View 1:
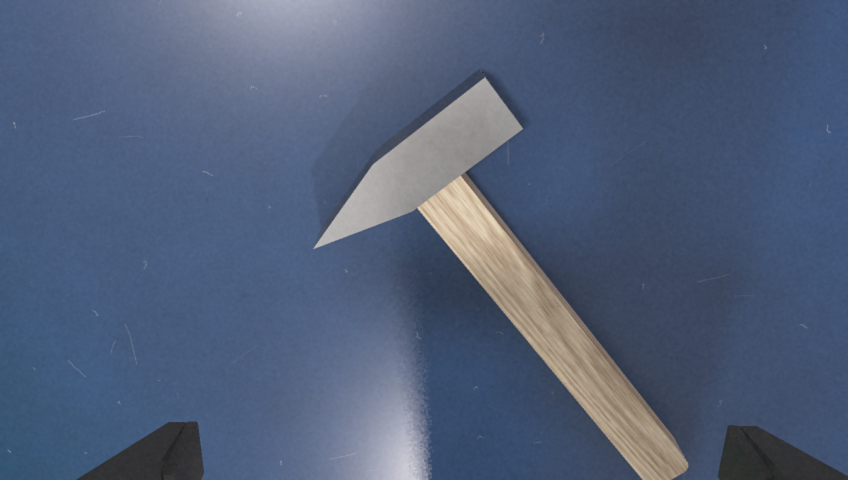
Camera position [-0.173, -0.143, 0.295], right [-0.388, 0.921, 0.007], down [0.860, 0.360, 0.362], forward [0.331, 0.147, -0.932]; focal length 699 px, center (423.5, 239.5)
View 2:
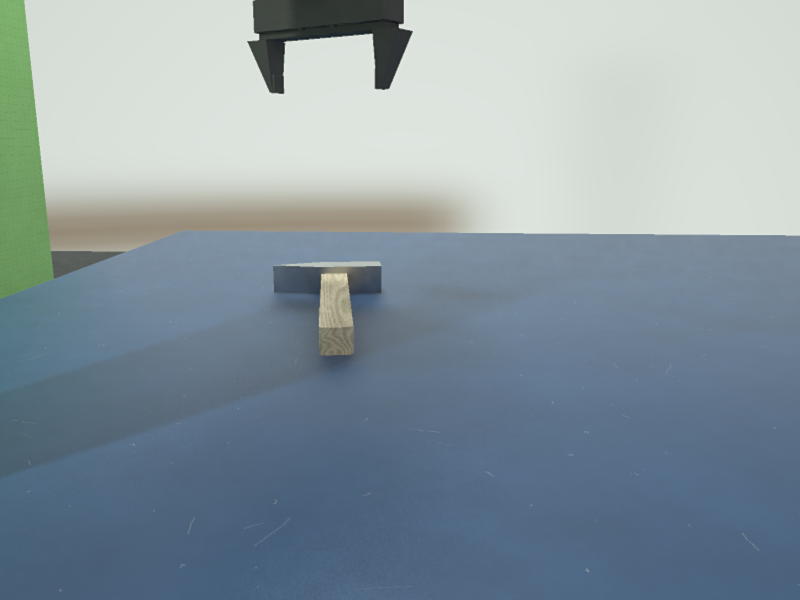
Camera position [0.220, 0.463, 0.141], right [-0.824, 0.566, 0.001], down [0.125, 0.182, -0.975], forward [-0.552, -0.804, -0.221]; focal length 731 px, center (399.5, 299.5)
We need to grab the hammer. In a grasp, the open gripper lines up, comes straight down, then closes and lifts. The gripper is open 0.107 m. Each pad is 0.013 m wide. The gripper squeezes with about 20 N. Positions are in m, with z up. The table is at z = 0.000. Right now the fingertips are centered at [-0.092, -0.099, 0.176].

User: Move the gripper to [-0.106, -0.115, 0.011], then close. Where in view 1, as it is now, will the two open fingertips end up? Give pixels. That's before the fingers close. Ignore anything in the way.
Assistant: [289, 153] and [546, 156]

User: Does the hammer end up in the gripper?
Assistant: Yes
